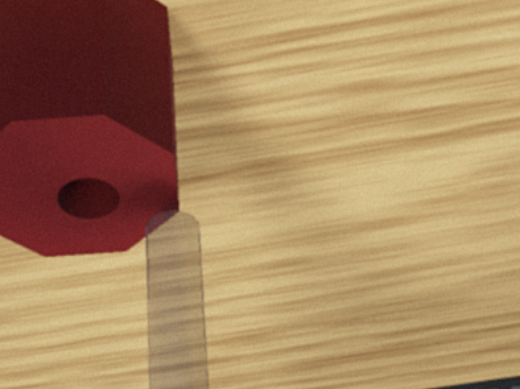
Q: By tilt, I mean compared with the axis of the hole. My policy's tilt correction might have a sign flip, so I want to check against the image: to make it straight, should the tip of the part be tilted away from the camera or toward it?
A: The tip should be tilted away from the camera.
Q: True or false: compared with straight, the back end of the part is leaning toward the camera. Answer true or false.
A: false
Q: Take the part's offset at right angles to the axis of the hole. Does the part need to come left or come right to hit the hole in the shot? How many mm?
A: Left, 16.0 mm
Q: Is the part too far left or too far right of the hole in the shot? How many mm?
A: Right, 16.0 mm
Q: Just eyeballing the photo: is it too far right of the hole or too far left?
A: It's too far right.
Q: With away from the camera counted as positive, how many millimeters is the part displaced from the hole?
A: -0.8 mm
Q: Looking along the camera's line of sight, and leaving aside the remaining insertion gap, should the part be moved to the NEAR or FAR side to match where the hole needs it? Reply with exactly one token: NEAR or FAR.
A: FAR
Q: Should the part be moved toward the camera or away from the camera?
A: away from the camera
